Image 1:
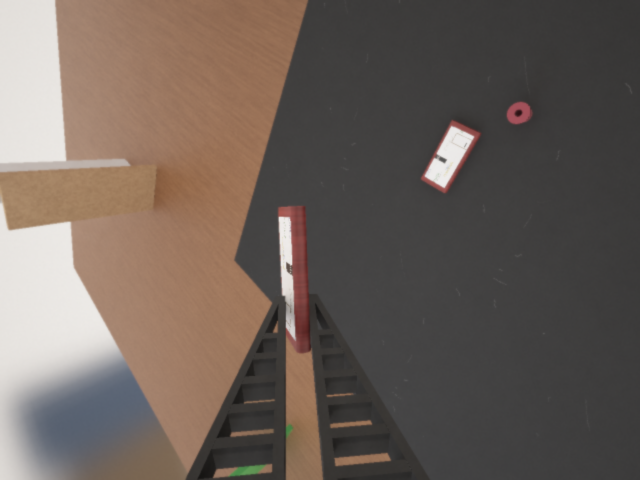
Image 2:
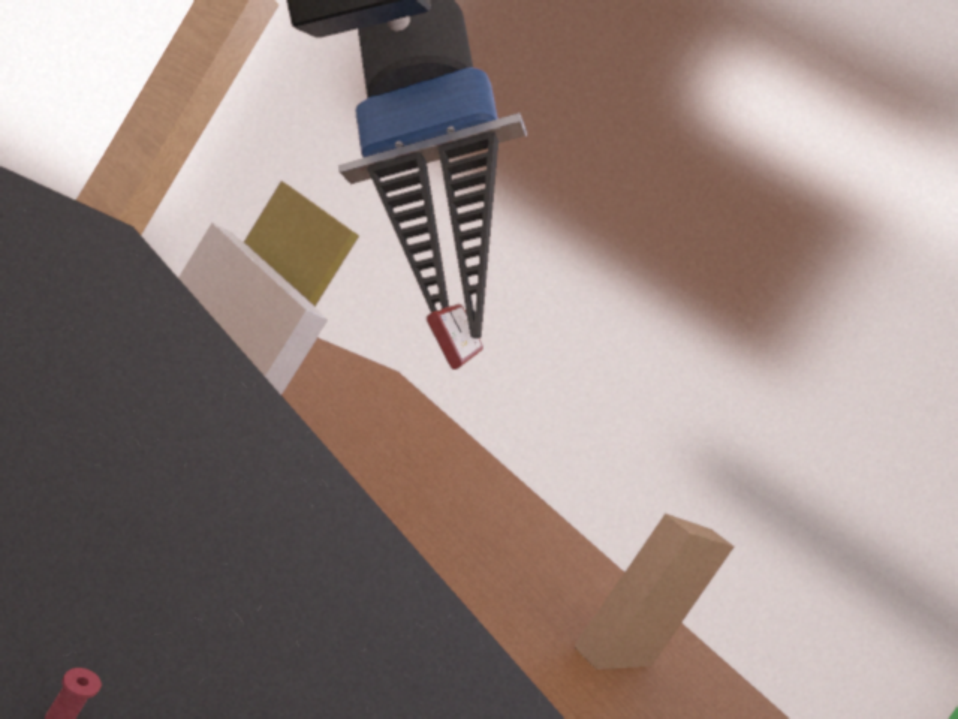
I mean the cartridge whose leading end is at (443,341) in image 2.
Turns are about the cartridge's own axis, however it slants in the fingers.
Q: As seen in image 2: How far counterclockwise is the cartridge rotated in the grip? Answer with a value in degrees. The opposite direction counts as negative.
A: 14
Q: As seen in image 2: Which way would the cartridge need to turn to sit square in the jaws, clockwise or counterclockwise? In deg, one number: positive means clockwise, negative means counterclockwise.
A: 14
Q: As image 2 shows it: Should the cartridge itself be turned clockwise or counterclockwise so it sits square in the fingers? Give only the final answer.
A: Clockwise
